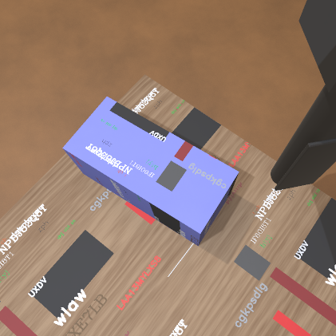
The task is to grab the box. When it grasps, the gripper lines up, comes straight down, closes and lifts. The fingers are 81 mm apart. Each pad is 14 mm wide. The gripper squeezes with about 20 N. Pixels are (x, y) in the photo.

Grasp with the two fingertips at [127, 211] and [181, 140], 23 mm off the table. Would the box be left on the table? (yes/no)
no
